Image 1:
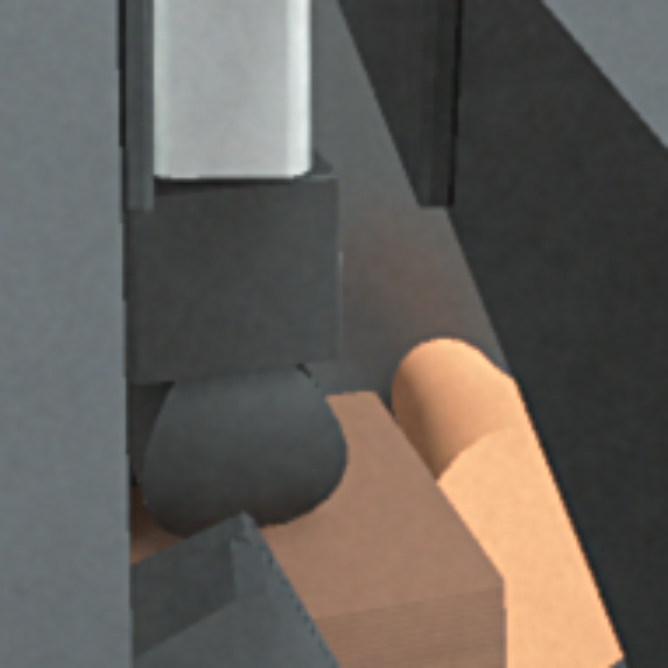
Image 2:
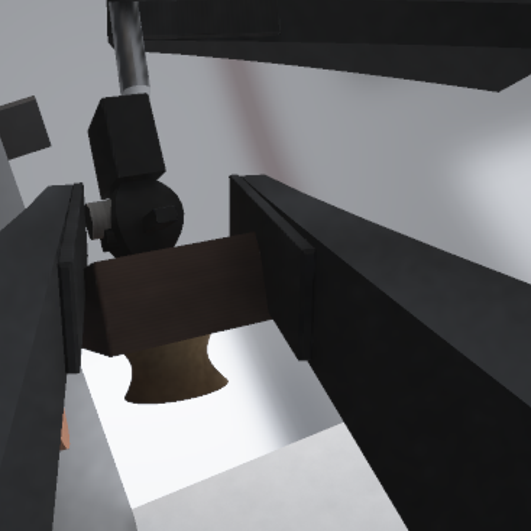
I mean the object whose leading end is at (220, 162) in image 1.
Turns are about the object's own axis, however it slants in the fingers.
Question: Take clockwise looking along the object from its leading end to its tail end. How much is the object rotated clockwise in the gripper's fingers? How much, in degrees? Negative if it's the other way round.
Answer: -11
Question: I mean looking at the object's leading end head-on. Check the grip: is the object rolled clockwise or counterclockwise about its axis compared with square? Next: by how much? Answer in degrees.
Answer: counterclockwise, 11 degrees
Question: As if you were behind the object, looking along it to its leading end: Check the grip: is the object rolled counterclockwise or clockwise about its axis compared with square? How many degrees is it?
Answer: clockwise, 11 degrees
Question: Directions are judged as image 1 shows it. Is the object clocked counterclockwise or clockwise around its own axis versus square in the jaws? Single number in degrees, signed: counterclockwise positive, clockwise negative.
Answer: 11
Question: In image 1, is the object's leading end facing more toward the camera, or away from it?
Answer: toward
